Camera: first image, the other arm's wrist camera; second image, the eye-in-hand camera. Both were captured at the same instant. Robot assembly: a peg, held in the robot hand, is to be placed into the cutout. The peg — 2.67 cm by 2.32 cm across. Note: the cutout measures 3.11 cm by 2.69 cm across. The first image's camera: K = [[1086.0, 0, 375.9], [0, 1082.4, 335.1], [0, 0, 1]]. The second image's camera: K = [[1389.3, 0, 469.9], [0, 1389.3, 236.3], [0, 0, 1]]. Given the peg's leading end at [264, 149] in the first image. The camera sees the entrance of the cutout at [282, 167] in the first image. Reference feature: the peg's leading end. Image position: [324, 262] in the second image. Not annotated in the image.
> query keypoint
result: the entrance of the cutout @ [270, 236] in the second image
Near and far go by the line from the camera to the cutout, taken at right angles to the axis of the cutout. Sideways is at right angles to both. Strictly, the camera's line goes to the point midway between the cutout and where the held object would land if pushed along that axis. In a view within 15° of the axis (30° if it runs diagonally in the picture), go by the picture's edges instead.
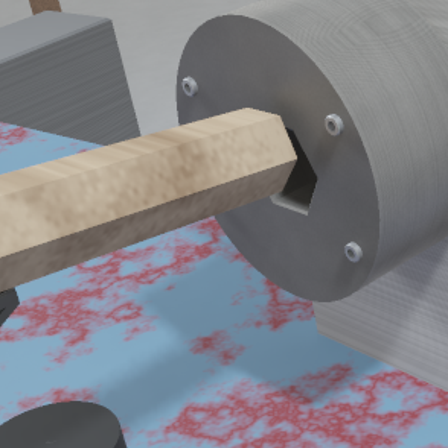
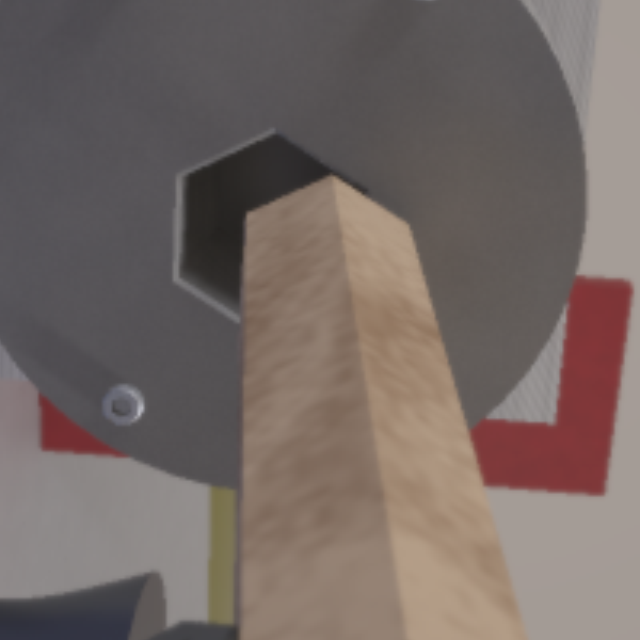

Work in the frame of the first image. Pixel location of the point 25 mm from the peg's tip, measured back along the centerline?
[202, 169]
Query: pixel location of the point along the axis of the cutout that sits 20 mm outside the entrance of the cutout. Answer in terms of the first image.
[232, 192]
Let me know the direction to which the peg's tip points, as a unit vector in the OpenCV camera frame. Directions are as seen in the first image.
[0.63, -0.34, 0.70]
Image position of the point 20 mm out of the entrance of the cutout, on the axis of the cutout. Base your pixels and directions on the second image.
[248, 274]
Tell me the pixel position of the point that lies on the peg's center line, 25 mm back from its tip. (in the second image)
[333, 337]
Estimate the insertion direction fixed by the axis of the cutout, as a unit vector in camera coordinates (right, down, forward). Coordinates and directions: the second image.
[0.01, -0.26, 0.97]
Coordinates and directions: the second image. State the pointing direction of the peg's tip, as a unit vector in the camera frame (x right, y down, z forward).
[-0.14, -0.37, 0.92]
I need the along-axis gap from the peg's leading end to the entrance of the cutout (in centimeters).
0.64
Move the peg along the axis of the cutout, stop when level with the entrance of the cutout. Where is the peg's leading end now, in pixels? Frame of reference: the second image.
[328, 250]
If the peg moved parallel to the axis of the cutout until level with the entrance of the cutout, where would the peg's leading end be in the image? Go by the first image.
[280, 142]
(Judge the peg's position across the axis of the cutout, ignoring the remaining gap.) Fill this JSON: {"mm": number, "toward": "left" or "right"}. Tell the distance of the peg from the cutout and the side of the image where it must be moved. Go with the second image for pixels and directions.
{"mm": 8.7, "toward": "left"}
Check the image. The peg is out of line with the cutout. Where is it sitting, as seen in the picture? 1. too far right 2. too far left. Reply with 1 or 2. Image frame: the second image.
1
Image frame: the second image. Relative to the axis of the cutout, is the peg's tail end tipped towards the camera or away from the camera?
Away
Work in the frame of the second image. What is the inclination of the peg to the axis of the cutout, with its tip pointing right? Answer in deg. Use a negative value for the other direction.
-11
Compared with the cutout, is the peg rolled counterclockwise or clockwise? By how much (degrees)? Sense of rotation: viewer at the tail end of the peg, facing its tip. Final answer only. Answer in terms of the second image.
2° clockwise
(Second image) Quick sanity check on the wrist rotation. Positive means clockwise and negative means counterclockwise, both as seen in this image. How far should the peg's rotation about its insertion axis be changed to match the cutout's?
-2°
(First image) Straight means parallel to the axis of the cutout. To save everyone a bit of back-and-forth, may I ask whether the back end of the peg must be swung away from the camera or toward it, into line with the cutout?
Away
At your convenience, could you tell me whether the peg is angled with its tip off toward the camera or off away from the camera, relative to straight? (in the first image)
Away
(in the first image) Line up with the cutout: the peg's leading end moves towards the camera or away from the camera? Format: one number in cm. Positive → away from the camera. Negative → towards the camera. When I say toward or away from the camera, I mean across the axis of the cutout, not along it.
0.53
